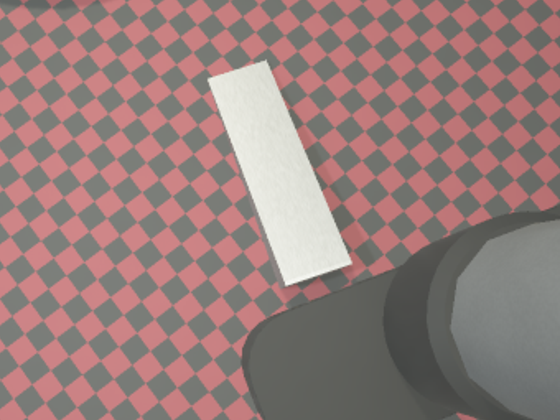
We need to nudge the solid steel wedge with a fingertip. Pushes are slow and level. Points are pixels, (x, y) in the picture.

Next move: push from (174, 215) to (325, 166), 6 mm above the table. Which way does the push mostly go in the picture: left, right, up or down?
right

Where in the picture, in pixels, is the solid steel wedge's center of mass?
(284, 196)

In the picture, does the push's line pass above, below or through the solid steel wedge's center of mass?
Above it

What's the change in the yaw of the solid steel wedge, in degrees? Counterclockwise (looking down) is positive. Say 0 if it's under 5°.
-45
